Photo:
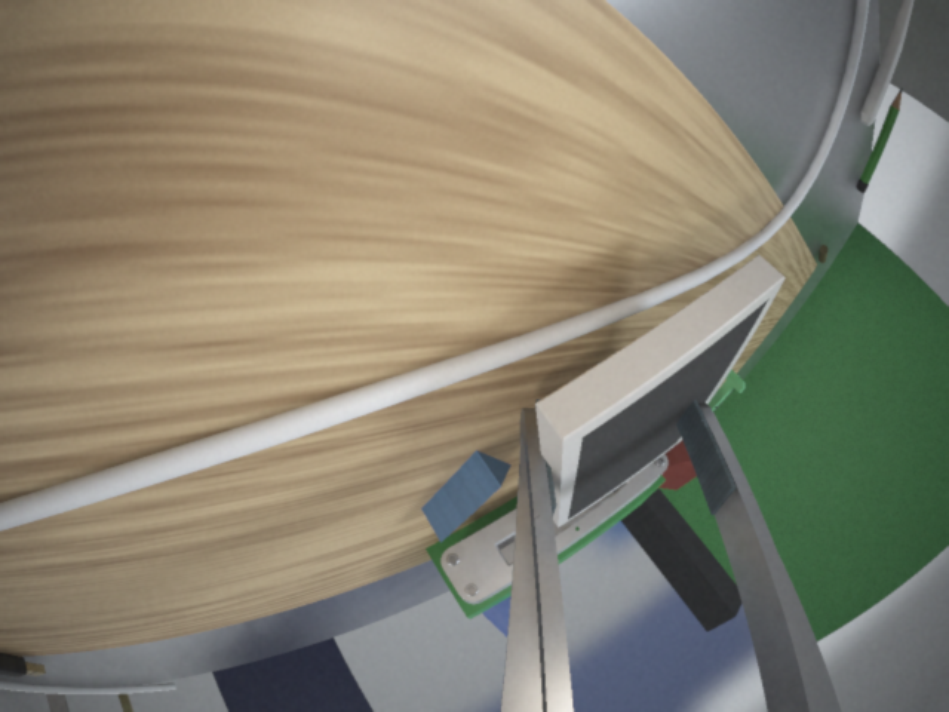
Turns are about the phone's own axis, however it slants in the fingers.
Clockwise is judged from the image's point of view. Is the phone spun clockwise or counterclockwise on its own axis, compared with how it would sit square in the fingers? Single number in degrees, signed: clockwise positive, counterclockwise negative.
-29
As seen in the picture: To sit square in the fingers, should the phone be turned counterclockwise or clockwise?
clockwise
